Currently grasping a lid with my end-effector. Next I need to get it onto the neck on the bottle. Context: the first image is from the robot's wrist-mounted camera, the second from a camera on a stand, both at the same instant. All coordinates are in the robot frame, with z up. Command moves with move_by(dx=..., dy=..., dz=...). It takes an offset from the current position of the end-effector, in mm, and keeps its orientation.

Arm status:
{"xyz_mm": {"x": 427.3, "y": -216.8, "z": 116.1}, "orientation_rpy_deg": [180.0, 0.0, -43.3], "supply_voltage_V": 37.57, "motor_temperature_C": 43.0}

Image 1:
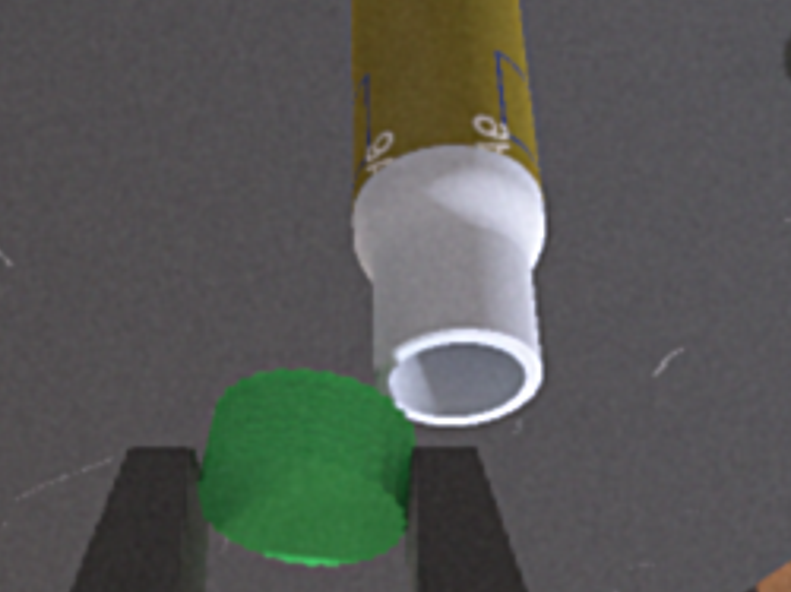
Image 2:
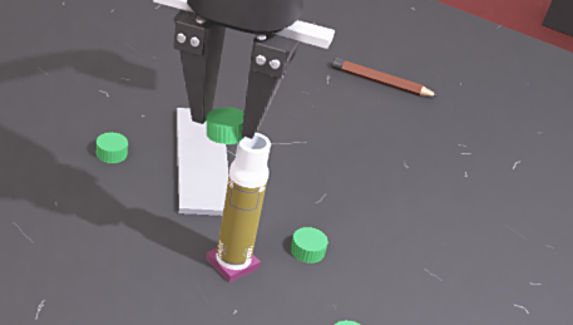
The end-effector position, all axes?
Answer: {"x": 427.3, "y": -216.8, "z": 116.1}
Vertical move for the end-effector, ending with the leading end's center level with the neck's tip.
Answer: move_by(dx=0.0, dy=0.0, dz=-3.6)
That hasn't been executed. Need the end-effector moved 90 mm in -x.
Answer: move_by(dx=-90.0, dy=0.0, dz=0.0)
